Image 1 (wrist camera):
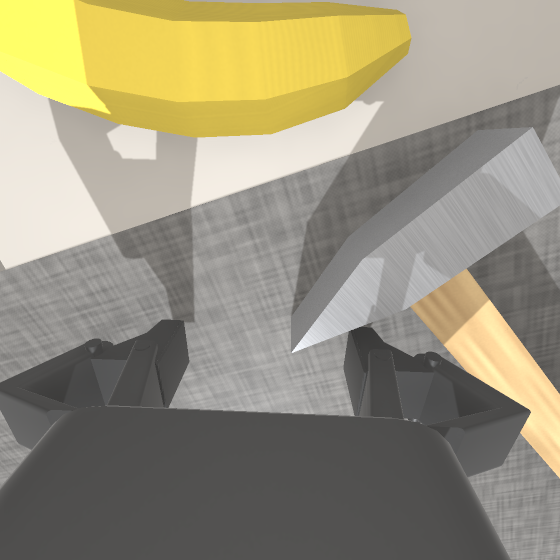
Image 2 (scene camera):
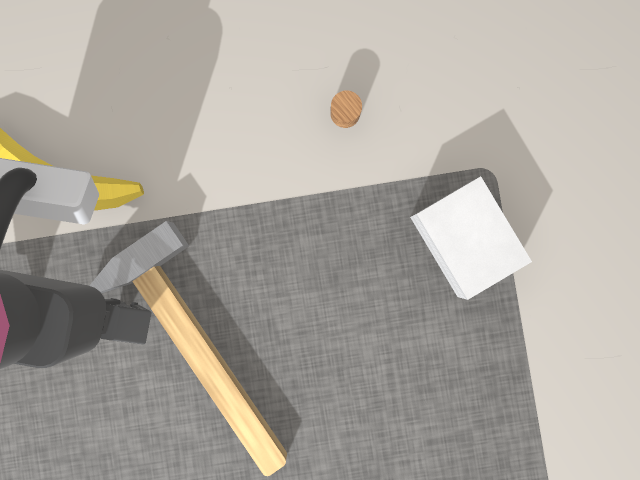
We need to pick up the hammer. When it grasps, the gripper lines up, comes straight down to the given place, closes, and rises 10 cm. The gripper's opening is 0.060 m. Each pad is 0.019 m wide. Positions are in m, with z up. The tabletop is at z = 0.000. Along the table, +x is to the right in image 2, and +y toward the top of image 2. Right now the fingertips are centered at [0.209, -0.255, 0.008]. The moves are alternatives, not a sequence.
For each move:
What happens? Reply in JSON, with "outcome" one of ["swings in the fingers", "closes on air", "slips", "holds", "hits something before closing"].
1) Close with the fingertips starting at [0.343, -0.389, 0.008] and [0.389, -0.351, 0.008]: {"outcome": "swings in the fingers"}
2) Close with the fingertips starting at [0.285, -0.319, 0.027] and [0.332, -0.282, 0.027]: {"outcome": "closes on air"}
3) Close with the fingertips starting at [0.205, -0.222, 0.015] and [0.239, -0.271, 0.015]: {"outcome": "holds"}
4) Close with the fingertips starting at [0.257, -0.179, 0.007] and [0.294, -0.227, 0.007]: {"outcome": "hits something before closing"}
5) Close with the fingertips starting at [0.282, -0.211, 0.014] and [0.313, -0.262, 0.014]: {"outcome": "hits something before closing"}
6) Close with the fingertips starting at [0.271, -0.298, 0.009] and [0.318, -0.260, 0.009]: {"outcome": "holds"}
